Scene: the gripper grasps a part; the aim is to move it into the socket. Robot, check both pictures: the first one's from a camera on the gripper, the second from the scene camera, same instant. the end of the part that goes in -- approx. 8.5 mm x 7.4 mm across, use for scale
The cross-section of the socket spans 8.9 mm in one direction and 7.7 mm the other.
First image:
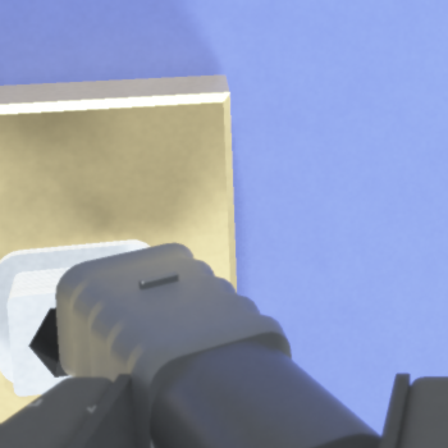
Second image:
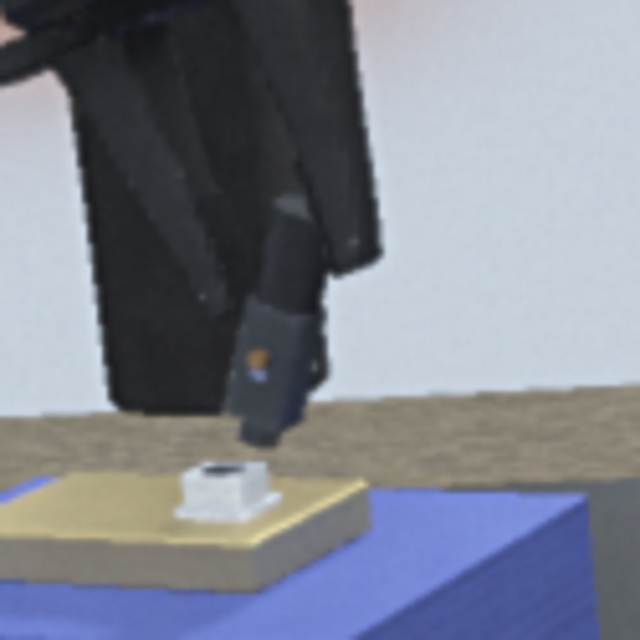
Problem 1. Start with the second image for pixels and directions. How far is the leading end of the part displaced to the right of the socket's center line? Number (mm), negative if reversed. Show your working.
Leading end at (258, 440), socket at (223, 469)
Gap along the axis ≈ 3.7 mm
Pushed straight in, it lands at (260, 460)
Its miss has a component of 36.9 px to the right
Scale that way ≈ 5.56 px/mm
Offset = 36.9 / 5.56 = 6.6 mm
Final answer: 6.6
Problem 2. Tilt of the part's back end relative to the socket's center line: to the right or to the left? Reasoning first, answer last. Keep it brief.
Leading end at (258, 440)
30 mm back along its center line: (291, 288)
If it were straight, that would be at (240, 278)
The difference has a component of 48.6 px to the right
At about 5.63 px/mm, that's 48.6 / 5.63 = 8.6 mm
Its back end leans asin(8.6 / 30) = 17° that way, so its leading end points to the left
Final answer: Right
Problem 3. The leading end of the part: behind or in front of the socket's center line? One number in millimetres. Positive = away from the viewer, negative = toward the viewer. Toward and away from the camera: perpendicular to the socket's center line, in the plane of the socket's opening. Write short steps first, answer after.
The second image: leading end at (258, 440), socket at (223, 469)
The first image: leading end at (110, 290), socket at (76, 340)
Let g be the gap along the axis, d the offset away from the second image's camera, and s the offset to the right in the second image
s ≈ 6.6 mm
In the second image it looks 4.5 mm out along the axis: 0.97 g + 0.22 d = 4.5
In the first image it looks -4.9 mm out along the axis: 0.43 g - 0.67 d - 0.6 s = -4.9
Solving: g = 3.8 mm, d = 3.8 mm
Final answer: 3.8
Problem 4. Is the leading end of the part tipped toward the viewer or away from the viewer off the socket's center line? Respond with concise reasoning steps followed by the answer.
If it were straight, the part would be seen about 78° from end-on
It's seen about 67° from end-on
Its back end leans 78 - 67 = 11° toward the viewer, so its leading end points away from the viewer
Final answer: Away
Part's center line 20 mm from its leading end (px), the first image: (189, 369)
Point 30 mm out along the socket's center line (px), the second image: (206, 306)
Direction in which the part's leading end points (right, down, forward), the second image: [-0.20, 0.91, 0.37]
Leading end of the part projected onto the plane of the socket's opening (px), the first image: (111, 276)
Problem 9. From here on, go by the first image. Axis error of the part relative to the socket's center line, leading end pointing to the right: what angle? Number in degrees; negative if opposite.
-20
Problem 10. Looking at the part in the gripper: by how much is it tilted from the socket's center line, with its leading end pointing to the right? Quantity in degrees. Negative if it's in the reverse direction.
-20
